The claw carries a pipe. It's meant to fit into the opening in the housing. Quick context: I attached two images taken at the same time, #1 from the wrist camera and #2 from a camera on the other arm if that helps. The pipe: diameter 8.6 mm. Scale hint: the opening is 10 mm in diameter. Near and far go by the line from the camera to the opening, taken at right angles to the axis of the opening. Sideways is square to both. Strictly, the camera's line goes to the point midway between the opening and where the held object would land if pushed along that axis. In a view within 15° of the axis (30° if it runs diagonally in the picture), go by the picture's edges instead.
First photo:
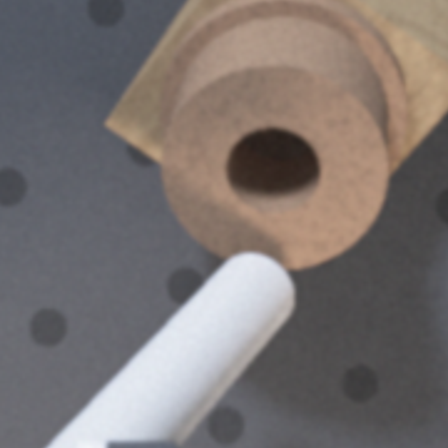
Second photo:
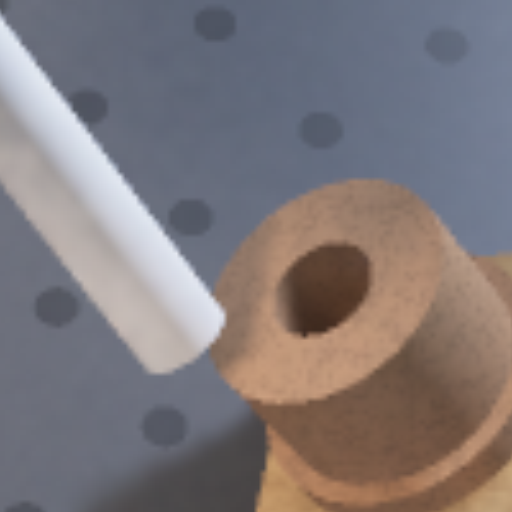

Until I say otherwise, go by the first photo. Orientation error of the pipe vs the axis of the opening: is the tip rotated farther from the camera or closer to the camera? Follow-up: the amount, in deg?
1 degree farther
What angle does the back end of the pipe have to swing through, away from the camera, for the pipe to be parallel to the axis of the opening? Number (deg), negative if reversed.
1
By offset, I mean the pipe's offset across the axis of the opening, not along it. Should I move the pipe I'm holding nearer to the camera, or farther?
I should move it nearer.
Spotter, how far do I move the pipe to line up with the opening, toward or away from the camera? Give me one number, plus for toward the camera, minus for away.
+12.6 mm
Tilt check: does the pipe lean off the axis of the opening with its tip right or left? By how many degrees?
17 degrees right
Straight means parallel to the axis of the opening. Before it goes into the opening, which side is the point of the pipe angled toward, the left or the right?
It's angled toward the right.
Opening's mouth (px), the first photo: (273, 170)
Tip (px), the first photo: (255, 291)
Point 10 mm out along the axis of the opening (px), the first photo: (266, 211)
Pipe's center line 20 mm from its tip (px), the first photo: (182, 372)
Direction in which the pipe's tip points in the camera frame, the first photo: [0.48, -0.36, 0.80]
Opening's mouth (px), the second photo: (321, 289)
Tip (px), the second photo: (183, 339)
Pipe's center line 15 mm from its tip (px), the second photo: (91, 219)
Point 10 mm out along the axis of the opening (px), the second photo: (268, 228)
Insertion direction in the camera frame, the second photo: [0.56, 0.48, 0.67]
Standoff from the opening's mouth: 4.0 mm
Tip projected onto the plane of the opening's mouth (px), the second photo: (205, 361)
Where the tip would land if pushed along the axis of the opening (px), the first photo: (258, 274)
